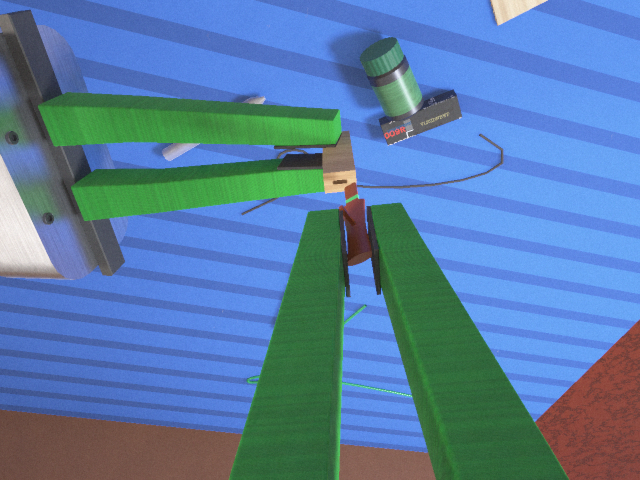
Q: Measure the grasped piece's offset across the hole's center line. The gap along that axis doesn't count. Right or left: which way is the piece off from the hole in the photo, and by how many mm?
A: Right, 3 mm
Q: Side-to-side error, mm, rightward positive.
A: 3 mm
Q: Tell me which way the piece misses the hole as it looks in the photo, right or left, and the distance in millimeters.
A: Right, 3 millimeters
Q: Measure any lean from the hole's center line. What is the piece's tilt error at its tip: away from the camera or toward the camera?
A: The tip is off by 9° toward the camera.
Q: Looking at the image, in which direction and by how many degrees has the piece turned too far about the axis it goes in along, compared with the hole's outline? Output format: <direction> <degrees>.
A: counterclockwise 27
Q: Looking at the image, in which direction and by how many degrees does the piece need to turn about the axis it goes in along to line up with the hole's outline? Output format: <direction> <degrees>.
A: clockwise 27
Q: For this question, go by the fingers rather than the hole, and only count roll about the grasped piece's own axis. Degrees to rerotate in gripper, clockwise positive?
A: +27°
